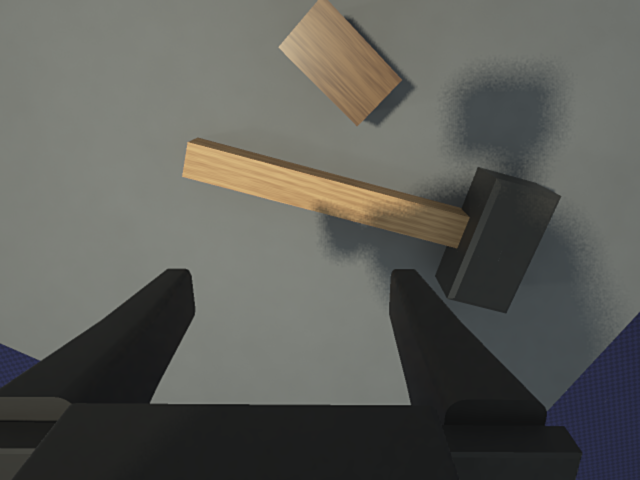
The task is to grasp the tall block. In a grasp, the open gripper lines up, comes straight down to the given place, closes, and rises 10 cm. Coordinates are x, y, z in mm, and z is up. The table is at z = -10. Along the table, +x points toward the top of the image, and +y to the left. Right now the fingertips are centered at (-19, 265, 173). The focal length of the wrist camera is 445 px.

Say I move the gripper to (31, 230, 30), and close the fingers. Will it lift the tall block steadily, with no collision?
No.

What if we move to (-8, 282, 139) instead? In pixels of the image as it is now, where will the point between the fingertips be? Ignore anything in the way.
(247, 221)

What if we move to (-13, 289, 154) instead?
(217, 250)
